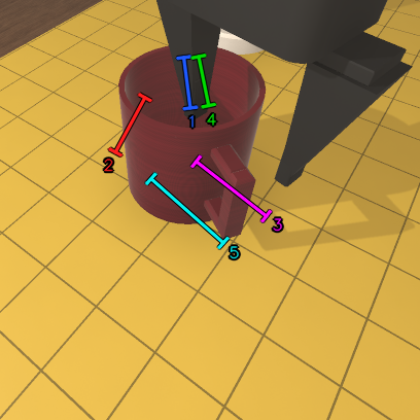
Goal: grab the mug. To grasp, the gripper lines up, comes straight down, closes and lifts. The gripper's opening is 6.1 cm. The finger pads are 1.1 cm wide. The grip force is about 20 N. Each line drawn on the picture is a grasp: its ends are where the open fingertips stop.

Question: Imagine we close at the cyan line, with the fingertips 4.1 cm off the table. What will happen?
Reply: A finger hits the mug on the way in.
